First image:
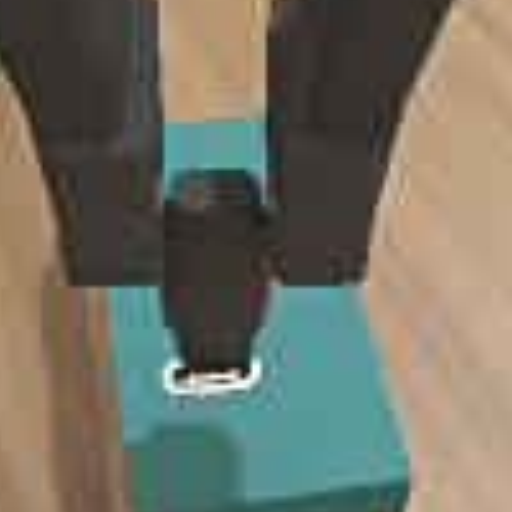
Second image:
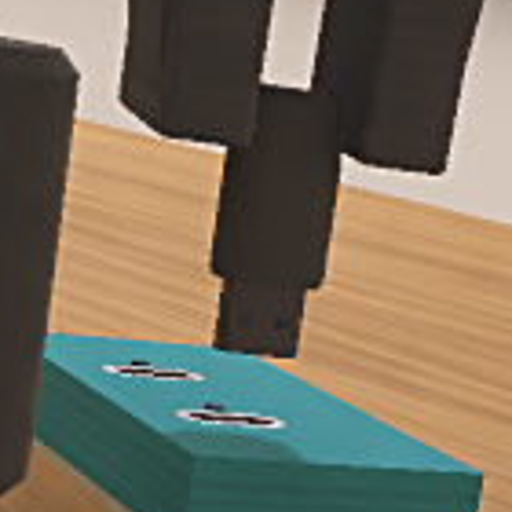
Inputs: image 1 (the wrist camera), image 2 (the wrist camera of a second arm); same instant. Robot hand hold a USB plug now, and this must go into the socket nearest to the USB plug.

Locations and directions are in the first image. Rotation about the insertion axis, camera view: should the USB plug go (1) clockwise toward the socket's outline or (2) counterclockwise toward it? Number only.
2
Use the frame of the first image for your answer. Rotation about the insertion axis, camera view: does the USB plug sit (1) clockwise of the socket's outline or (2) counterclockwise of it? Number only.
1
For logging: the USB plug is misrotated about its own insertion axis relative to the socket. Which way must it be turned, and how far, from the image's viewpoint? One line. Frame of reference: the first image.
counterclockwise 8 degrees
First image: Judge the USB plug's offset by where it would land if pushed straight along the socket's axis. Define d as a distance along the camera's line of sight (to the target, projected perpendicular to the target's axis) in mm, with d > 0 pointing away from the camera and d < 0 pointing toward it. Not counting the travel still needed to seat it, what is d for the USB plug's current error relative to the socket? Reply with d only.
-3.1
